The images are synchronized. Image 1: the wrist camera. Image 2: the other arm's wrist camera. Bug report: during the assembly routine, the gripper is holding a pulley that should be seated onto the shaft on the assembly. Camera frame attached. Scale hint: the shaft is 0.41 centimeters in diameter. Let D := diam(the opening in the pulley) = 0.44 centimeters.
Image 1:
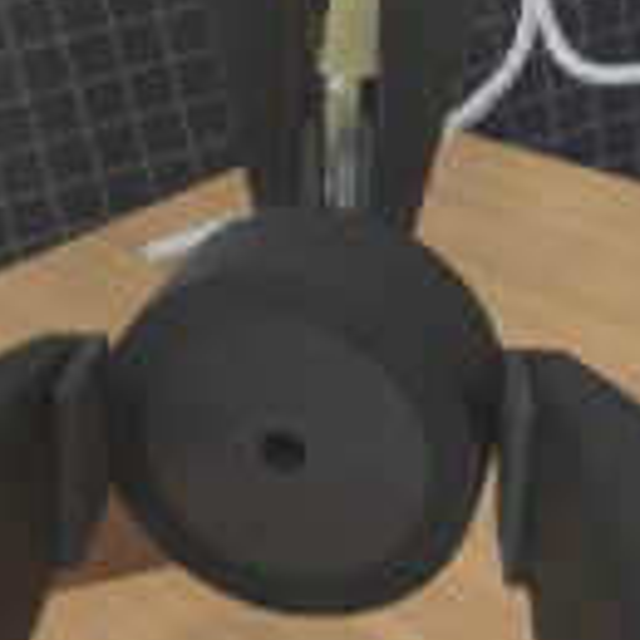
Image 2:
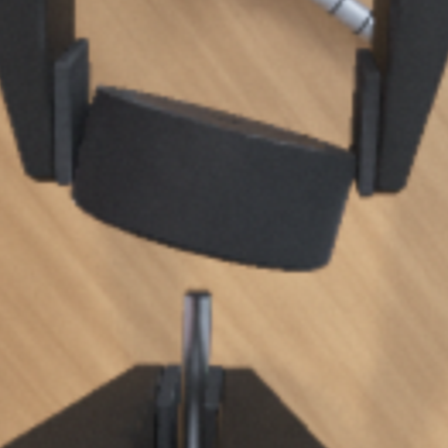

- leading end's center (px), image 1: (328, 368)
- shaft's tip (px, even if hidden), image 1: (331, 314)
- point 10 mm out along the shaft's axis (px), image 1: (326, 362)
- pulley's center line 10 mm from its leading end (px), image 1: (299, 421)
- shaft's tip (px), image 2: (197, 289)
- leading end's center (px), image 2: (199, 231)
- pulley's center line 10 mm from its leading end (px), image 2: (218, 159)
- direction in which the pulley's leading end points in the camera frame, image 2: [-0.26, 0.96, 0.14]
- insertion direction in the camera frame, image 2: [-0.03, 0.99, 0.16]
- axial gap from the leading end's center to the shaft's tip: 7.5 mm
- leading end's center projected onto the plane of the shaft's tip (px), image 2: (198, 285)
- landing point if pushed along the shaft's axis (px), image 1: (331, 333)

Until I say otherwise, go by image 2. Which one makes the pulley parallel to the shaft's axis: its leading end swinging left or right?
right

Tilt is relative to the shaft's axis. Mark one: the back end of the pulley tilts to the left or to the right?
right

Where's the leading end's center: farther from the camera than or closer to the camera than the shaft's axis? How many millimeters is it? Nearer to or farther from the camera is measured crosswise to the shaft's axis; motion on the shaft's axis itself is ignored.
2.1 mm farther

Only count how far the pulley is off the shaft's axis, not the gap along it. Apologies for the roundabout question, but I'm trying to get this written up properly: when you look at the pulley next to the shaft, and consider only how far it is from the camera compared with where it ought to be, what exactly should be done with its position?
Move it closer to the camera
